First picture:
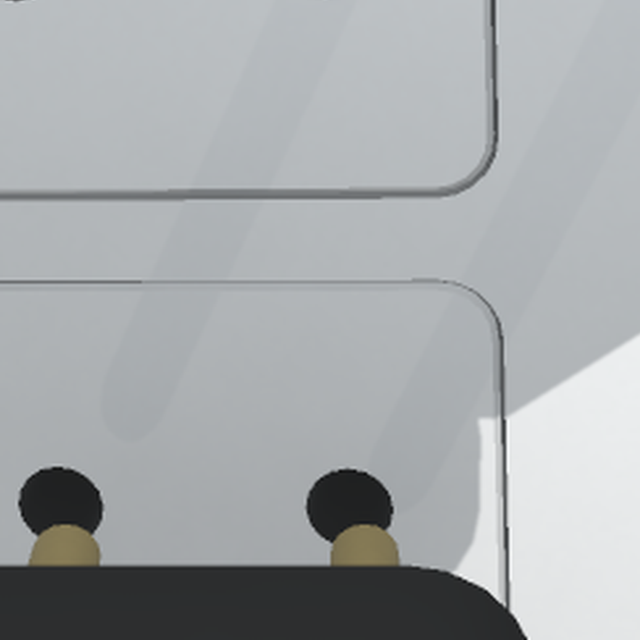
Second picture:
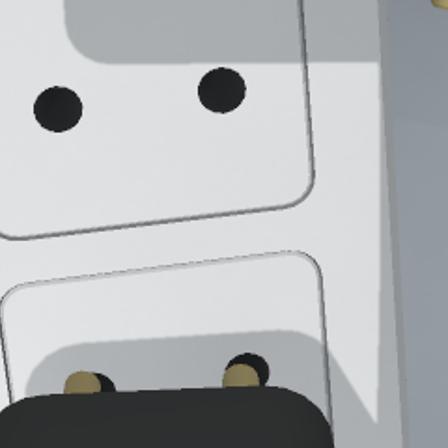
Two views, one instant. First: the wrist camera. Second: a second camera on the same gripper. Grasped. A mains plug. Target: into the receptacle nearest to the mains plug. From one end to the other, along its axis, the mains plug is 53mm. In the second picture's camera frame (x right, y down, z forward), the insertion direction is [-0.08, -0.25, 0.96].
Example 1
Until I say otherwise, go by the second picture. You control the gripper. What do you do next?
Swing the mains plug's rear end 5 deg to the right, pivoting on its leading end. Roll it 2 deg anticlockwise, as seen from its rear end. Shift the mains plug 1.0 mm to the right and 1.8 mm further from the camera. Then slide it straight in.
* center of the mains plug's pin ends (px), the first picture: (216, 551)
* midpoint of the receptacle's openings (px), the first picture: (204, 507)
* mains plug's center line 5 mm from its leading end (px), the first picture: (210, 594)
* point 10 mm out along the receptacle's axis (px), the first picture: (175, 592)
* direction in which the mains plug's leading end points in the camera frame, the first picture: [0.00, -0.25, 0.97]
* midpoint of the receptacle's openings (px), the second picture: (170, 383)
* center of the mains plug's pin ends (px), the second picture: (161, 381)
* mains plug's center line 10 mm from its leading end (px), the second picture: (159, 429)
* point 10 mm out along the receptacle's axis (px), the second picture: (176, 429)
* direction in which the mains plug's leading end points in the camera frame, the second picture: [0.01, -0.26, 0.97]
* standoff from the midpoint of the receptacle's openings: 2.3 mm
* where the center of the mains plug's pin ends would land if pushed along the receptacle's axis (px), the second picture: (160, 371)
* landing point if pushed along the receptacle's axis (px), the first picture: (222, 532)
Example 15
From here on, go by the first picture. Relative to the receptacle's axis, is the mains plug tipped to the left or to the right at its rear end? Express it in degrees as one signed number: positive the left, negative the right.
-5
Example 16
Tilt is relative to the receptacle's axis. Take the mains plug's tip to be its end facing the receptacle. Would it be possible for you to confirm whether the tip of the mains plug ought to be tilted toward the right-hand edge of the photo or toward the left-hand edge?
It ought to be tilted toward the right-hand edge.
